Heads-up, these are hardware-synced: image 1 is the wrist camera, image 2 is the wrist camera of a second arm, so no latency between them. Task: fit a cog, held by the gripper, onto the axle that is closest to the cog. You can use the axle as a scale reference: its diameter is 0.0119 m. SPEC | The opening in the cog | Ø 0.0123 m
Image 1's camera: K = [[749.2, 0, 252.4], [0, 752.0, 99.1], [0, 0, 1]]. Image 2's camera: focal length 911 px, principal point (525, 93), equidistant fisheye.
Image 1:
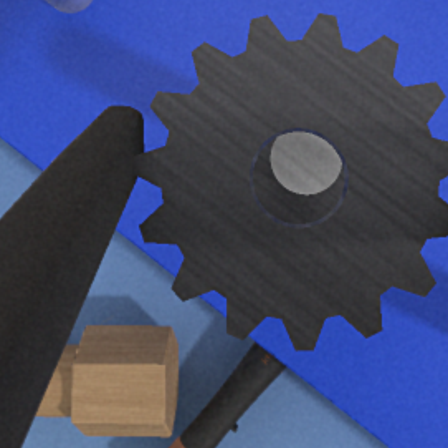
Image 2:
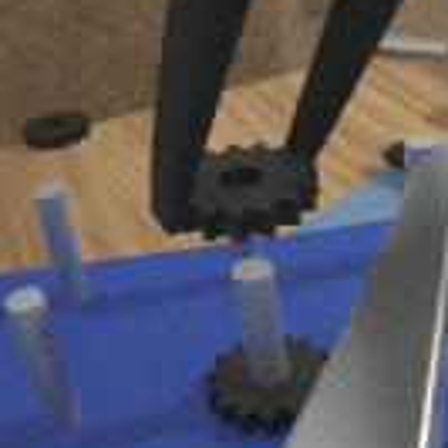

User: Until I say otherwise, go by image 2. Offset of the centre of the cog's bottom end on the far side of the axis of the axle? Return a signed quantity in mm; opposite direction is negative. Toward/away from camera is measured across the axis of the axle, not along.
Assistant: -3.6
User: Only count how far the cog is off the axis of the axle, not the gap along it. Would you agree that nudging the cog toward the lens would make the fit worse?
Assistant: Yes
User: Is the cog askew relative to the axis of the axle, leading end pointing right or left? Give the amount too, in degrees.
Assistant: 1° right
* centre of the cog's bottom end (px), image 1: (298, 177)
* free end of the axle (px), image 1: (306, 158)
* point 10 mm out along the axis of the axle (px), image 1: (308, 156)
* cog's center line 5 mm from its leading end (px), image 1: (298, 177)
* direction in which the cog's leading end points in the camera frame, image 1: [0.06, 0.10, 0.99]
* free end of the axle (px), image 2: (252, 269)
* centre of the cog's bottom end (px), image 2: (244, 202)
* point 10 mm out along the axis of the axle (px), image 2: (247, 239)
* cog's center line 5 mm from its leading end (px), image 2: (242, 185)
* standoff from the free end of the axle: 24.0 mm
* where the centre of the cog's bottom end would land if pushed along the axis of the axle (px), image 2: (255, 275)
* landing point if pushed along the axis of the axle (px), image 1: (295, 177)
